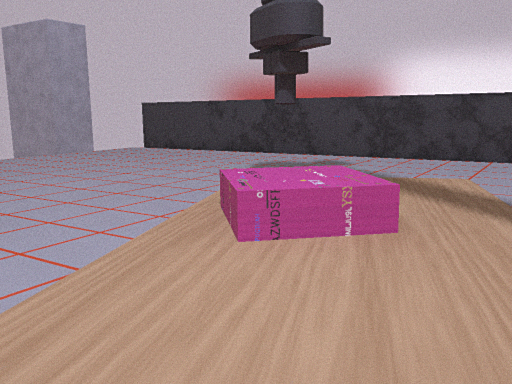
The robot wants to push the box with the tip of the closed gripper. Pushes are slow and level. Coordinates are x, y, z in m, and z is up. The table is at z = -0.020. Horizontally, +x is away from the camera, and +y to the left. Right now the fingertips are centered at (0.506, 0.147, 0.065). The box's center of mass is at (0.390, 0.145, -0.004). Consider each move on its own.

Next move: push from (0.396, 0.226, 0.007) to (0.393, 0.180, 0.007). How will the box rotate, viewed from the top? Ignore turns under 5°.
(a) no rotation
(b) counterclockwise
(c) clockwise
a

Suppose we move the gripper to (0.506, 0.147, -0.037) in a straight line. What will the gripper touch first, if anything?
The table

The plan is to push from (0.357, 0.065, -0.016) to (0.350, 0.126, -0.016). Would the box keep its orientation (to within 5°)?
No.

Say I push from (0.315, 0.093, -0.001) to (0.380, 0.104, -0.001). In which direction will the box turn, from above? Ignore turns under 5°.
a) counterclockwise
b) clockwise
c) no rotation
a

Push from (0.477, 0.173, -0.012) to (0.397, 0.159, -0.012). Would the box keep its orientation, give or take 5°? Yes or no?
No

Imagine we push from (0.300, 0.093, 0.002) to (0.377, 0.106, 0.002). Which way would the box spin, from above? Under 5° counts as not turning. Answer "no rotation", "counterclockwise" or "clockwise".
counterclockwise

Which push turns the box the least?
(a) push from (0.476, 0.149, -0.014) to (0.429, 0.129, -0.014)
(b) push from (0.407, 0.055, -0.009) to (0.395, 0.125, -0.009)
(b)
